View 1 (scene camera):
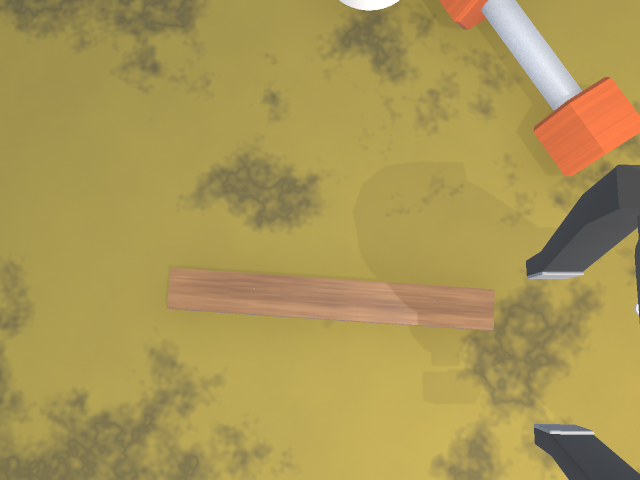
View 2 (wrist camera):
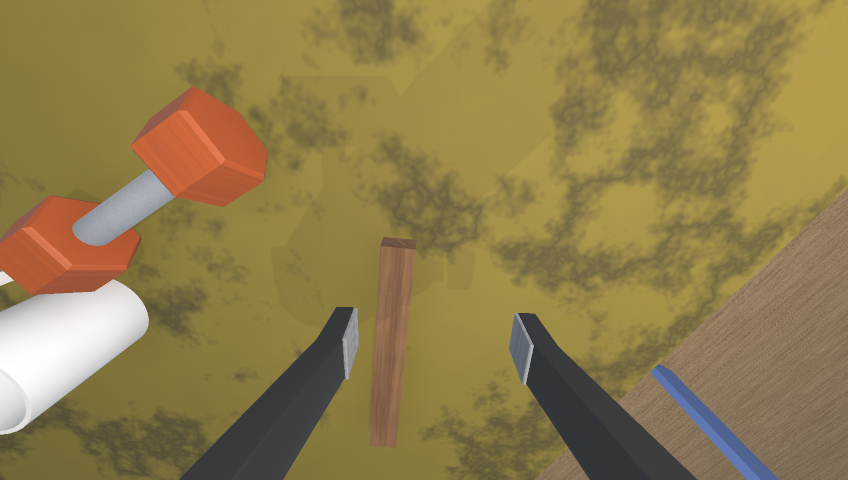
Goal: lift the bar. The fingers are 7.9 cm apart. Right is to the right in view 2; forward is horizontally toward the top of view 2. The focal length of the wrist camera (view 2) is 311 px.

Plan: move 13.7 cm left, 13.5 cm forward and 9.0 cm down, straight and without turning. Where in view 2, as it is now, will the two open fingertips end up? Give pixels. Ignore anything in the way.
(151, 58) and (278, 64)

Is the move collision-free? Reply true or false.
false
